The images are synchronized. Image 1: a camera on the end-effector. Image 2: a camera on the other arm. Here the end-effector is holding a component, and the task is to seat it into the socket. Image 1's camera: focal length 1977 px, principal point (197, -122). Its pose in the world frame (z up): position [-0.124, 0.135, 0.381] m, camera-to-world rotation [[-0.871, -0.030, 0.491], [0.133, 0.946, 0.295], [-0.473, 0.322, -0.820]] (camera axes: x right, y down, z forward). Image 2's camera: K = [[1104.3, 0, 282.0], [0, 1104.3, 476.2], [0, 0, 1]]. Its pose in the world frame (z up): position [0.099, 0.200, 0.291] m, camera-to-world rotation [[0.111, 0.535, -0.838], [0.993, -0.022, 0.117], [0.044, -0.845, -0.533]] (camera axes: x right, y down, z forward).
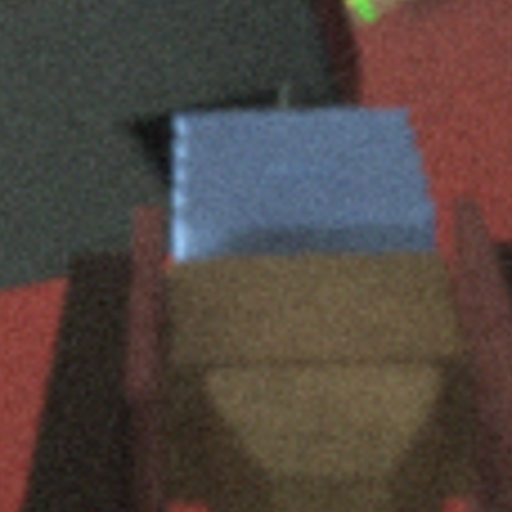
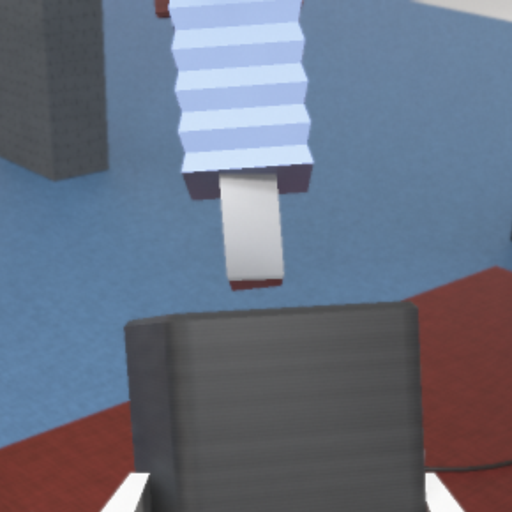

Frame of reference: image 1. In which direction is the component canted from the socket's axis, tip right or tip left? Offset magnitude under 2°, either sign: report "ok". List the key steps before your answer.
Tip at (289, 144)
50 mm back along its center line: (317, 410)
If it were straight, that would be at (272, 421)
The difference has a component of 44.1 px right
At about 14.42 px/mm, that's 44.1 / 14.42 = 3.1 mm
Its rear end leans asin(3.1 / 50) = 4° that way, so its tip points left
Answer: left

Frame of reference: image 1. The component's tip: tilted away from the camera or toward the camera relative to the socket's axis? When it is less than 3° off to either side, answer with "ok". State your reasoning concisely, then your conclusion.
Tip at (289, 144)
50 mm back along its center line: (317, 410)
If it were straight, that would be at (272, 421)
The difference has a component of 14.9 px toward the camera
At about 12.9 px/mm, that's 14.9 / 12.9 = 1.2 mm
Its rear end leans asin(1.2 / 50) = 1° that way, so its tip points away from the camera
Answer: ok

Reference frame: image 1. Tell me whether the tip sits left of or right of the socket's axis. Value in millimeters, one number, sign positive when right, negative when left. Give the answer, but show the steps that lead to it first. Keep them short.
Tip at (289, 144), socket at (213, 145)
Gap along the axis ≈ 3.8 mm
Pushed straight in, it lands at (290, 129)
Its miss has a component of 74.2 px right
Scale that way ≈ 10.42 px/mm
Offset = 74.2 / 10.42 = 7.1 mm
Answer: 7.1

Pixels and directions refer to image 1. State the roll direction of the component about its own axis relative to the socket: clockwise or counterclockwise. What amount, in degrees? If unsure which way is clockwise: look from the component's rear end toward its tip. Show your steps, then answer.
Across its tip, its midline runs from (216, 146) to (361, 142)
Matched to the socket, that would run from (219, 162) to (359, 126)
So it's rolled about 14° clockwise
Answer: clockwise, 14°

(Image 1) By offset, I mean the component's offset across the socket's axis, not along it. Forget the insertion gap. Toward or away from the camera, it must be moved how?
Away from the camera

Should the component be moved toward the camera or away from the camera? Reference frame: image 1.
away from the camera

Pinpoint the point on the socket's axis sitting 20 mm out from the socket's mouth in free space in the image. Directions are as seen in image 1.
(199, 234)

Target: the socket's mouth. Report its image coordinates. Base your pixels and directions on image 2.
(271, 311)

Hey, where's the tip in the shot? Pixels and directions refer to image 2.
(256, 284)

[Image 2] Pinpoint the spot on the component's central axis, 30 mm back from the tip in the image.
(239, 58)

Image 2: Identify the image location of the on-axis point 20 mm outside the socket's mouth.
(261, 152)

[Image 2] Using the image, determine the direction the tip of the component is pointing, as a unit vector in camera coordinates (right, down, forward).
[0.07, 0.99, 0.07]

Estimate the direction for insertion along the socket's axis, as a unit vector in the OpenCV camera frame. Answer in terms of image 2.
[0.06, 0.99, 0.14]

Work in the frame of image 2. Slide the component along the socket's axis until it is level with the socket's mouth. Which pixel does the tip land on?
(258, 312)

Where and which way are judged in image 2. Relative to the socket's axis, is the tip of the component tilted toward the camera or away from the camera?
toward

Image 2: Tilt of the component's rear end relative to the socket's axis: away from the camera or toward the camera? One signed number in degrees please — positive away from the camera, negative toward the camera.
4
